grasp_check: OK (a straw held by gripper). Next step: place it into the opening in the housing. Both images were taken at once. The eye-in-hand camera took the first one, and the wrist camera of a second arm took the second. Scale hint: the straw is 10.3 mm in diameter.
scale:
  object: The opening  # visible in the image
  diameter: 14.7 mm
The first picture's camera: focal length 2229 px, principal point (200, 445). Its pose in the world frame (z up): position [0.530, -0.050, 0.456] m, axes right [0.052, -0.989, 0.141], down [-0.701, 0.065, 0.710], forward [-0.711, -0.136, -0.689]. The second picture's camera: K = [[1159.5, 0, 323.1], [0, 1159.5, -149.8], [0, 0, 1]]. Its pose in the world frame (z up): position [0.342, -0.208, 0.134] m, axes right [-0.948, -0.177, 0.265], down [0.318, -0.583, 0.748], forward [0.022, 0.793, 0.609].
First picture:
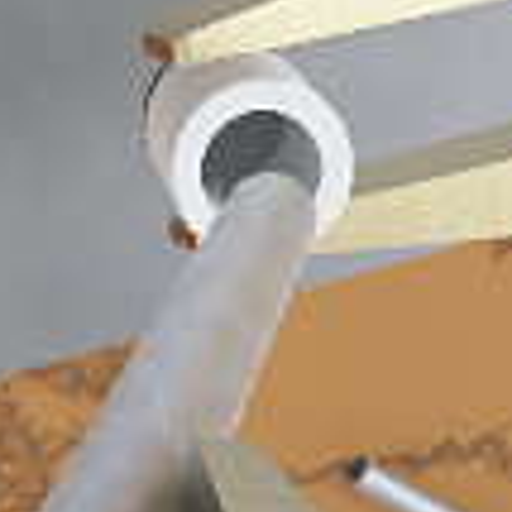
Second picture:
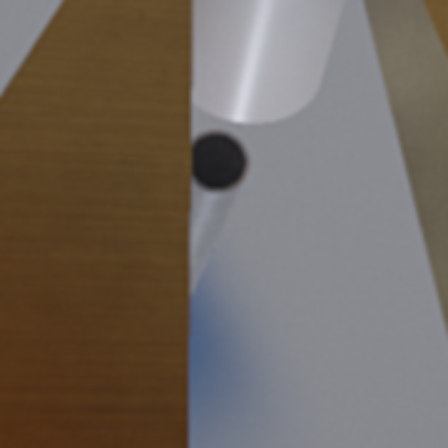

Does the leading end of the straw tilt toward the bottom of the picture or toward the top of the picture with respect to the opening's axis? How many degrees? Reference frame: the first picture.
0°
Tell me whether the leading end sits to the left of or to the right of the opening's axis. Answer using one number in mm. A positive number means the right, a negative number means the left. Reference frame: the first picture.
-3
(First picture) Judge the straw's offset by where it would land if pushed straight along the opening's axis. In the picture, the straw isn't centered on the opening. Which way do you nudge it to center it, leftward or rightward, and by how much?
Rightward, 3 mm
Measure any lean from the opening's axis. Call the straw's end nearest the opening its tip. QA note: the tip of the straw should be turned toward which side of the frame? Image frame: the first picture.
Left
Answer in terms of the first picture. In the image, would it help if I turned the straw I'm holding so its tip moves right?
No
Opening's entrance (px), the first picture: (261, 171)
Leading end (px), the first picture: (270, 219)
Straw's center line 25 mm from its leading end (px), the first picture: (240, 278)
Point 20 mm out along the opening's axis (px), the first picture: (287, 208)
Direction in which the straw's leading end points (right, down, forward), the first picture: [0.15, -0.33, 0.93]
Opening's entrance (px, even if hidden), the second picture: (244, 62)
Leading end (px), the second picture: (217, 160)
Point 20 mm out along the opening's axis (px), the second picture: (223, 154)
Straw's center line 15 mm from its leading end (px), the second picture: (202, 197)
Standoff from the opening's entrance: 25 mm
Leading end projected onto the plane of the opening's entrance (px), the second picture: (242, 49)
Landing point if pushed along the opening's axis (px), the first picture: (240, 172)
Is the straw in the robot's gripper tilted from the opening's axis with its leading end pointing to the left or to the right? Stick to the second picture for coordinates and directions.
Right
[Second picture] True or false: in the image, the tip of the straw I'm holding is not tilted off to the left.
True
